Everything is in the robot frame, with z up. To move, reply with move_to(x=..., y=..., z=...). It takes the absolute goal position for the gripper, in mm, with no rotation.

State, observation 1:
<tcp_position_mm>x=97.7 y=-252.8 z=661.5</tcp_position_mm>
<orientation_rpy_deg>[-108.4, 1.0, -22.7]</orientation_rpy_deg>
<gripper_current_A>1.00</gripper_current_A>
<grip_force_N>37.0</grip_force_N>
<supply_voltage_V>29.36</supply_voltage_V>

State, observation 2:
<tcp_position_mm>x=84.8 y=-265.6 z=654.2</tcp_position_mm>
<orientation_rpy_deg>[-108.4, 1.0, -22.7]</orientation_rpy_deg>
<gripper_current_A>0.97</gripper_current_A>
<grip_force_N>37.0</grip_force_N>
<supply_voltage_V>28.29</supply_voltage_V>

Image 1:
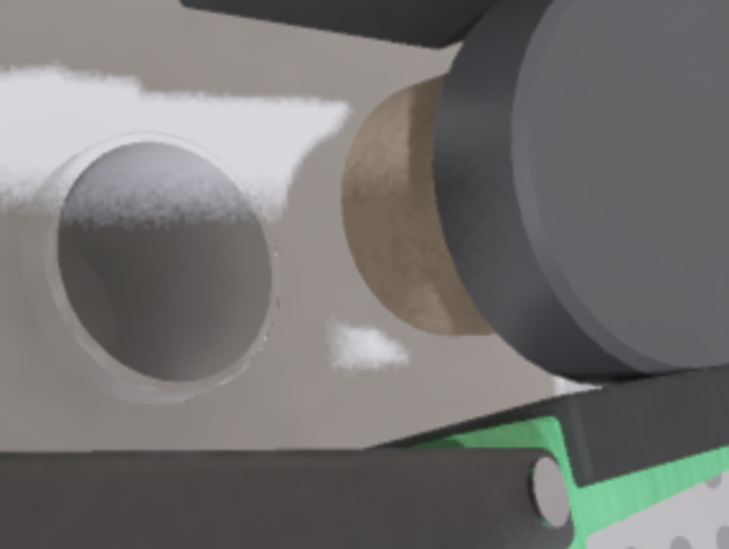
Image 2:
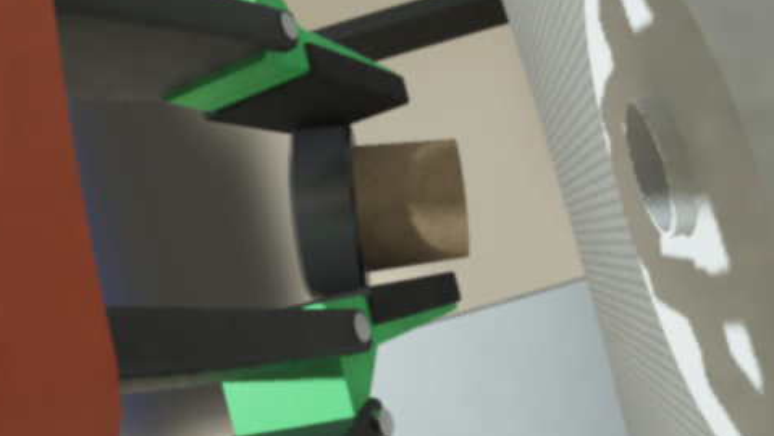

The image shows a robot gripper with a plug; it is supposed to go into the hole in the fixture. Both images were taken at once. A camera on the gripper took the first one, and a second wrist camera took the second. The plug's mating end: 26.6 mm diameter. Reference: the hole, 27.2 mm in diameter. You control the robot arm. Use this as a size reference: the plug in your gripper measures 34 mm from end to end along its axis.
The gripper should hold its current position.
move_to(x=84.8, y=-265.6, z=654.2)
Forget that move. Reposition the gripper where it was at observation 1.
move_to(x=97.7, y=-252.8, z=661.5)
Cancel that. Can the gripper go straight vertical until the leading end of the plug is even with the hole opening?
move_to(x=84.8, y=-265.6, z=615.5)
